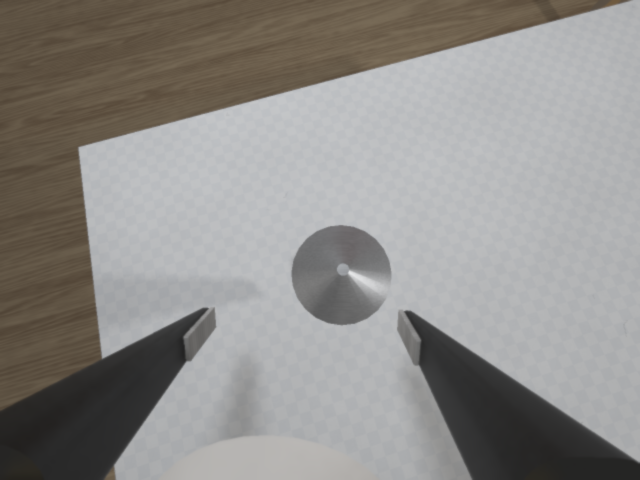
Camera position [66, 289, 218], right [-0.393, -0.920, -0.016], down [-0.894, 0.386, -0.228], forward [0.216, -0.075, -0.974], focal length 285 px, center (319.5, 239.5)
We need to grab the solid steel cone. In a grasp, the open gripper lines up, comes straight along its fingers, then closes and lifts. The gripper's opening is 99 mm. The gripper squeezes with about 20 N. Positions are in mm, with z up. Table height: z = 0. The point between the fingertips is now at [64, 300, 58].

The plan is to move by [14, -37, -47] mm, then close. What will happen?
It slips out of the fingers as they lift.

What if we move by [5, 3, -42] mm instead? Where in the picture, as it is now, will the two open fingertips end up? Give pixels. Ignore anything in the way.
[232, 309] and [375, 311]

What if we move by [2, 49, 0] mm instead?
[128, 349] and [312, 353]
